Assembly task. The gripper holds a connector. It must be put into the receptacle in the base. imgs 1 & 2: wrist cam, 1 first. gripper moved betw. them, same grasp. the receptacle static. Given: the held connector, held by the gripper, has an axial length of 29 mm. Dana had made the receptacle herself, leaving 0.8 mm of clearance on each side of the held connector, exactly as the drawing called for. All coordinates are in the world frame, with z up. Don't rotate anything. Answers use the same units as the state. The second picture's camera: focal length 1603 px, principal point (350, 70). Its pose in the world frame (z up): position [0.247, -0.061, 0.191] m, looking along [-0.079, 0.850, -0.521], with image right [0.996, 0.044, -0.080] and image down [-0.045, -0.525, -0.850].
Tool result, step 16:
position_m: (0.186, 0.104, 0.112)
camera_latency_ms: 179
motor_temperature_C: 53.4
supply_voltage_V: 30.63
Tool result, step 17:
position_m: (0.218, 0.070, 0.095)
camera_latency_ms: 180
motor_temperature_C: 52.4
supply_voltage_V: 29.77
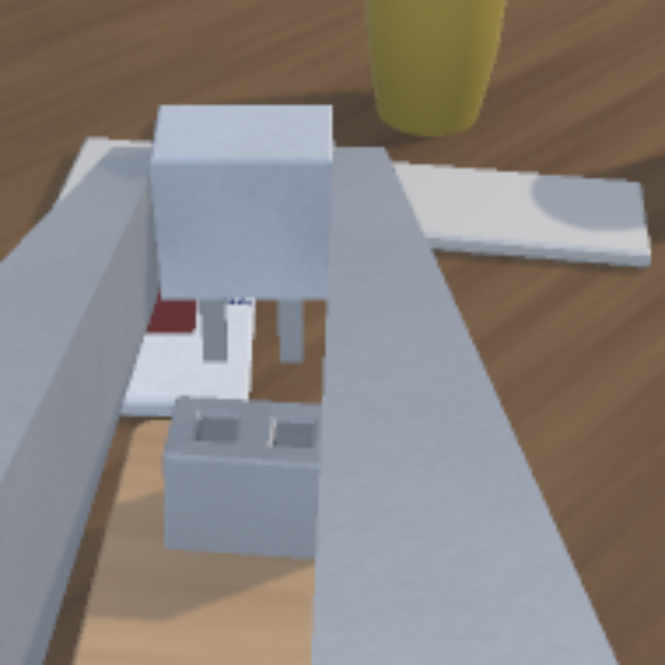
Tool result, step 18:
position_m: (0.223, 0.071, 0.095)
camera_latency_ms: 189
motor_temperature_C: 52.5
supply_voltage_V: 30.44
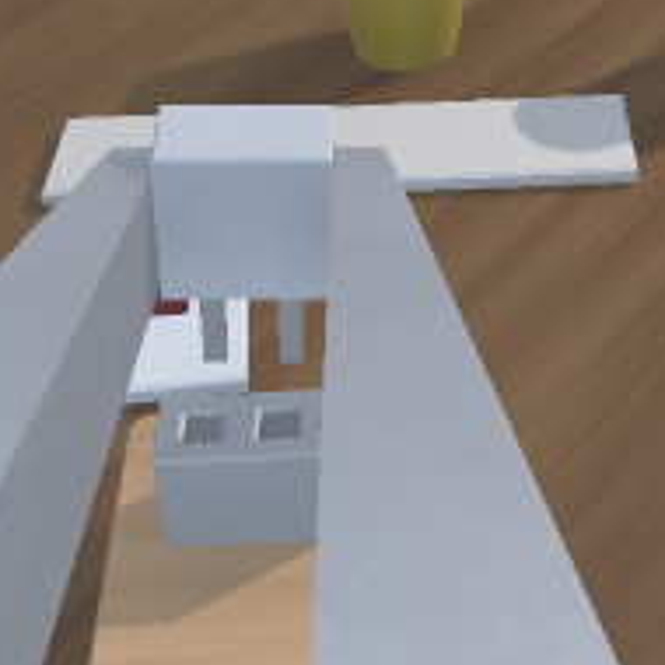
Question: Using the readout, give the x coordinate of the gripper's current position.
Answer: 0.223 m

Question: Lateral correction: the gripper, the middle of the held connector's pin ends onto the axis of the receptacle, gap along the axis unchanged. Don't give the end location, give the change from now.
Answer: (-0.002, -0.004, 0.000)

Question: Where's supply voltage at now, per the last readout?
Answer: 30.44 V

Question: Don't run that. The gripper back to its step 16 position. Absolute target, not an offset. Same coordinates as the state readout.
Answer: (0.186, 0.104, 0.112)
